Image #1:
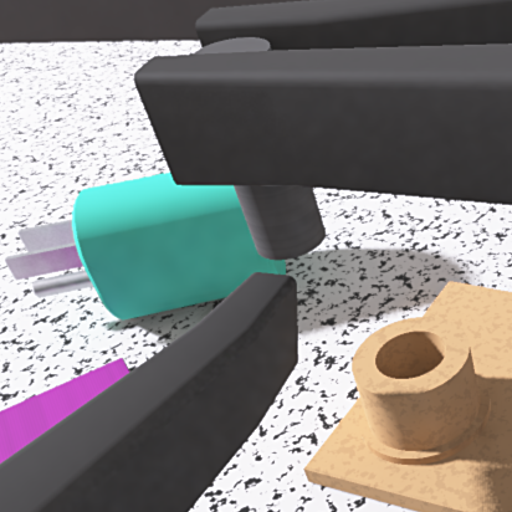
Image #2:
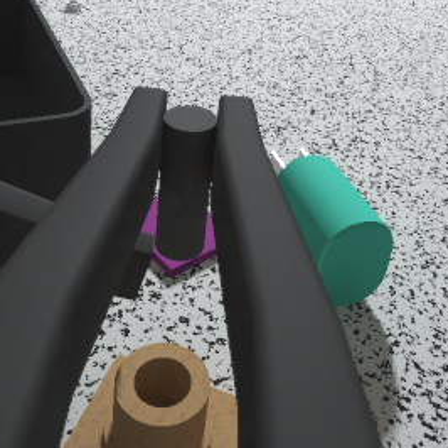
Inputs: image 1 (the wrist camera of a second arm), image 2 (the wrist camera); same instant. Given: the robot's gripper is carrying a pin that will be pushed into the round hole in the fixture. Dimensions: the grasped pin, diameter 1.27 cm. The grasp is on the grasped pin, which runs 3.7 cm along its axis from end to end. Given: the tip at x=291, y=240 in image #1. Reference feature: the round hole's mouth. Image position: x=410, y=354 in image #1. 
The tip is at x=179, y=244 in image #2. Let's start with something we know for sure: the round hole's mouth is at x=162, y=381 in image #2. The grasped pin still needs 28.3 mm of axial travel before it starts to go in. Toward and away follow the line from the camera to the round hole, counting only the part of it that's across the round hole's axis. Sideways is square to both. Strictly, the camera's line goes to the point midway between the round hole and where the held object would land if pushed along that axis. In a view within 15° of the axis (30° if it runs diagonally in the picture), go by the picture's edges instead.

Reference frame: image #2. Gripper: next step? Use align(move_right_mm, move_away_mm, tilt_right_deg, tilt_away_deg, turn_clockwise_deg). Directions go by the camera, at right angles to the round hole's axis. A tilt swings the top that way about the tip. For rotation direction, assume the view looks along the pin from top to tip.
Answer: align(-1.1, -17.3, 0, 0, 0)
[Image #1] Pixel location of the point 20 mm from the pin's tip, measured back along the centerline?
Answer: x=260, y=144
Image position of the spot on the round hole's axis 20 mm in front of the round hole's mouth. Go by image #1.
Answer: x=391, y=275
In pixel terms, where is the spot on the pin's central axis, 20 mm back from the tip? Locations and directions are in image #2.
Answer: x=185, y=178
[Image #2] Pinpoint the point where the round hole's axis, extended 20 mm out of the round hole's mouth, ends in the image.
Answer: x=168, y=320
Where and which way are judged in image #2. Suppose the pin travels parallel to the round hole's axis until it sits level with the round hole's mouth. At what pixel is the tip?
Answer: x=171, y=326
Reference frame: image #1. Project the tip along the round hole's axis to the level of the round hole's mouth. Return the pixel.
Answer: x=328, y=353
